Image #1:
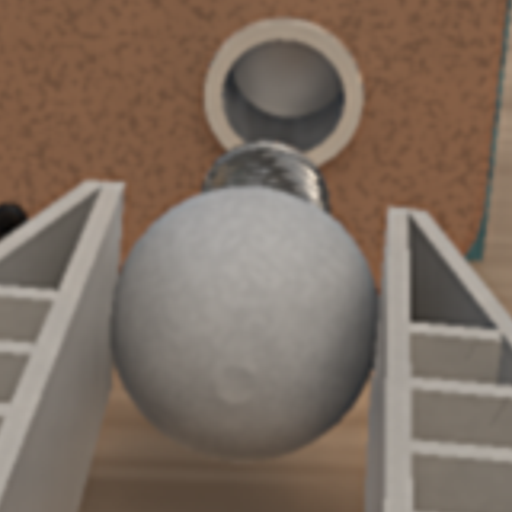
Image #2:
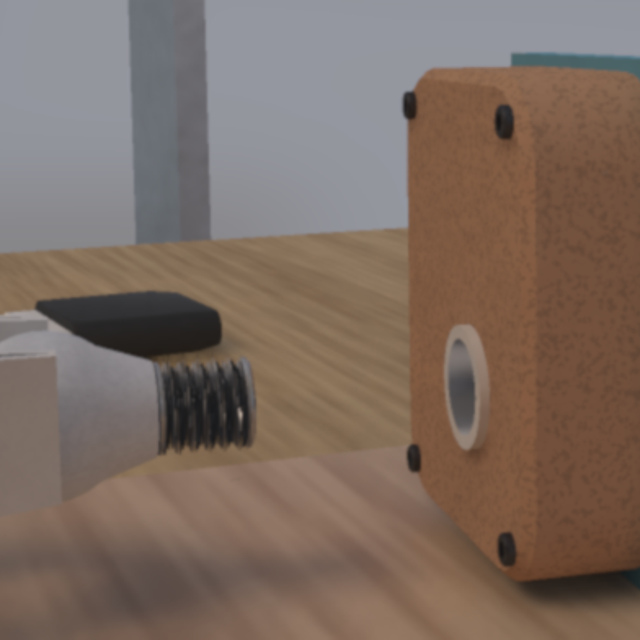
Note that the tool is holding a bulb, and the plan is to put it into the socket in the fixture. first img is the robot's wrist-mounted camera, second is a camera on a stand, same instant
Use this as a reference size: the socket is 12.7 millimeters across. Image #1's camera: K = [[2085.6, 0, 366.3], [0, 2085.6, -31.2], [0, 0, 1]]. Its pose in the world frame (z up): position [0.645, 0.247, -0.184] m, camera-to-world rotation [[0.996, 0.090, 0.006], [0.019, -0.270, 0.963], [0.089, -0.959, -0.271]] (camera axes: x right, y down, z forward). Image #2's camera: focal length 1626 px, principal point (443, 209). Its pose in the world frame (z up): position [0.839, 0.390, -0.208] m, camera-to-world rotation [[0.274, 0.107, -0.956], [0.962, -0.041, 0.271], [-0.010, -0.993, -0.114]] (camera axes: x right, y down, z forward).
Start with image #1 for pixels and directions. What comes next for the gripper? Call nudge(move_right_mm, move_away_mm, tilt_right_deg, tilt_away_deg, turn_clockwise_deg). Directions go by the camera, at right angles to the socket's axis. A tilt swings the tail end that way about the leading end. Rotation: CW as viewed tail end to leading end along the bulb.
nudge(0.0, 0.0, 0, 0, 0)
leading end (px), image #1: (265, 200)
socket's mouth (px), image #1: (283, 98)
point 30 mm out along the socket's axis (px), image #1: (263, 209)
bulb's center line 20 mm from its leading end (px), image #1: (250, 294)
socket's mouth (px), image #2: (461, 387)
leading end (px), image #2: (249, 402)
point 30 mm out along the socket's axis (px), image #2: (233, 403)
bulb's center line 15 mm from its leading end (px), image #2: (128, 411)
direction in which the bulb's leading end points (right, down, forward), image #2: [0.96, -0.04, 0.28]
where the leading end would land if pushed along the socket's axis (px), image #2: (461, 387)
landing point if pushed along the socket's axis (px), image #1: (283, 97)
